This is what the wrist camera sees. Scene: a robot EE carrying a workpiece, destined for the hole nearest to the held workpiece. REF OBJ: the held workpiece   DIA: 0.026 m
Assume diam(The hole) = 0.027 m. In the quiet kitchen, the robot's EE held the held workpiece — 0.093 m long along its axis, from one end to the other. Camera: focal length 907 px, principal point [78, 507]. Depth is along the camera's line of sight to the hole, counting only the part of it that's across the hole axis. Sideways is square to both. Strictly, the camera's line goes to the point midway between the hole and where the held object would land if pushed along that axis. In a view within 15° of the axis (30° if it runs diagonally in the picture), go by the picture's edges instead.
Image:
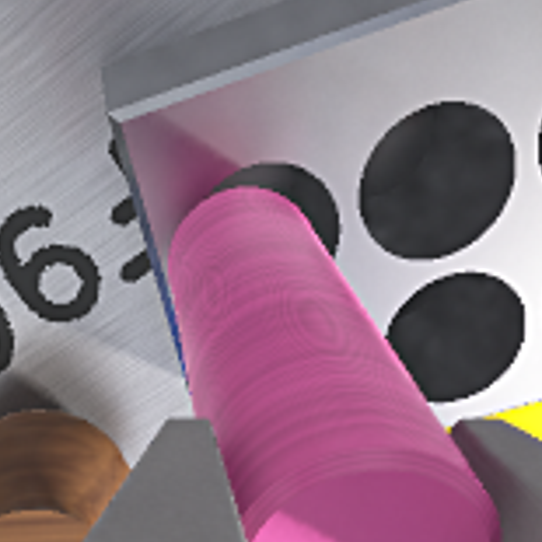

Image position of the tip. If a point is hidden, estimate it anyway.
[239, 259]
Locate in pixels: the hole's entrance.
[264, 239]
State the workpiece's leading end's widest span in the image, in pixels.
133
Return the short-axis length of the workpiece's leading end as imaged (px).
121
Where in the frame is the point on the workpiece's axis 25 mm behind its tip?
[259, 309]
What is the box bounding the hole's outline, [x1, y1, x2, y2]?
[190, 162, 340, 311]
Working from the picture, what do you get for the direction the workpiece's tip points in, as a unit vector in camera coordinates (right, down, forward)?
[0.02, -0.55, 0.84]
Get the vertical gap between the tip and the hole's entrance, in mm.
2.2
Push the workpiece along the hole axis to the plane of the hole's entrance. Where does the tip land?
[238, 255]
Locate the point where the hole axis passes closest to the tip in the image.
[266, 243]
